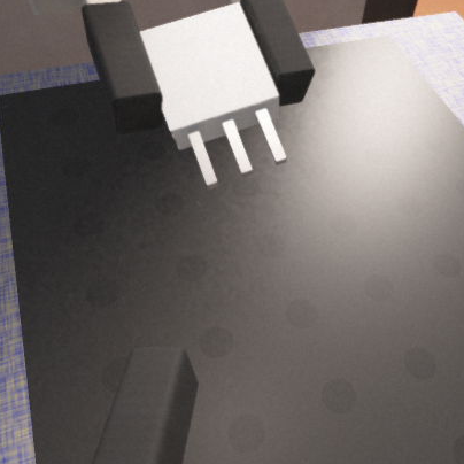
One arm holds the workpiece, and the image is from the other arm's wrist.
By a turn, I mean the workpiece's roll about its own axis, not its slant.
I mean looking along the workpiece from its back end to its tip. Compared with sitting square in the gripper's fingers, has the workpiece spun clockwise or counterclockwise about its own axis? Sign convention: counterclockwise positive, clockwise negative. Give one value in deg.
-14.8
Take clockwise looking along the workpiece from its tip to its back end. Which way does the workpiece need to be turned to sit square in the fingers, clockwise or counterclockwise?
Clockwise
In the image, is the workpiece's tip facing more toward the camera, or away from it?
Toward
